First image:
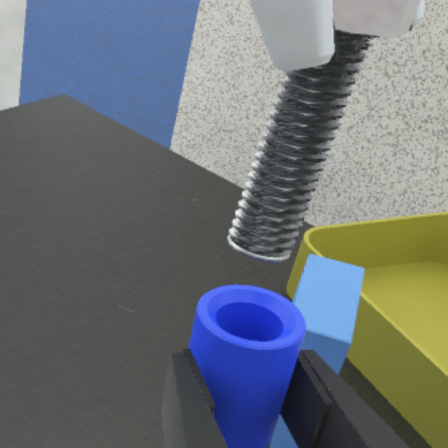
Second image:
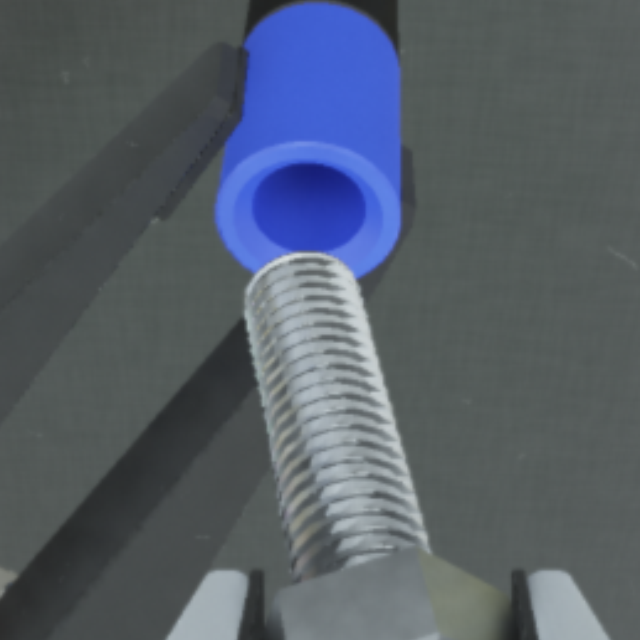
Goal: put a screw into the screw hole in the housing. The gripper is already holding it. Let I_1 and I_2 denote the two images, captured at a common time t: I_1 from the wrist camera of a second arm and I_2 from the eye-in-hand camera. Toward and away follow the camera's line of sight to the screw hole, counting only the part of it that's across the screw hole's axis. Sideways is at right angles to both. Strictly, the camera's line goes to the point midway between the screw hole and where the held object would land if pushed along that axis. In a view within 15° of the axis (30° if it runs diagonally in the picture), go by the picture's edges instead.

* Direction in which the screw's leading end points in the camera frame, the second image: [-0.19, -0.58, 0.79]
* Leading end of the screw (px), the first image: (257, 248)
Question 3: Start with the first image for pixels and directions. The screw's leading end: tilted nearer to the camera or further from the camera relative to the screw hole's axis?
Nearer
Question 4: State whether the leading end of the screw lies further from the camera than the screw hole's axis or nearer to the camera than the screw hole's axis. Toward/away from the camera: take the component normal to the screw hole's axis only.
Further
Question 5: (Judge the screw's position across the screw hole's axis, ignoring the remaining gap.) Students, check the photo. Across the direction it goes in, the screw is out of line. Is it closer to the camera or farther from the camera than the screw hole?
Farther
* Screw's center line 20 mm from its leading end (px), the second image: (332, 435)
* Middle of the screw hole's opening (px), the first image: (251, 314)
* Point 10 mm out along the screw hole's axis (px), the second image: (303, 278)
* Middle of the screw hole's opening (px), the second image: (308, 219)
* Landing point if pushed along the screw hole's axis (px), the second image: (307, 205)
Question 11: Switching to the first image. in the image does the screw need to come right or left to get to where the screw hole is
right
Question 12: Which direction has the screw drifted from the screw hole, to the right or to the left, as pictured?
It has drifted to the left.
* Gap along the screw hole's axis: 15 mm
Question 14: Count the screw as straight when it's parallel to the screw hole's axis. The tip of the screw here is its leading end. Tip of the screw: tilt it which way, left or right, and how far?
5° to the right
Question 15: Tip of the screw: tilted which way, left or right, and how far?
5° to the left
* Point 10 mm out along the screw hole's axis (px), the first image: (261, 273)
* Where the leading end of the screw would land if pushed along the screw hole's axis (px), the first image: (242, 309)
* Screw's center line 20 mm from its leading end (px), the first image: (293, 148)
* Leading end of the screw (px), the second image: (300, 292)
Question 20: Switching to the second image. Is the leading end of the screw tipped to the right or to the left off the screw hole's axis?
Left
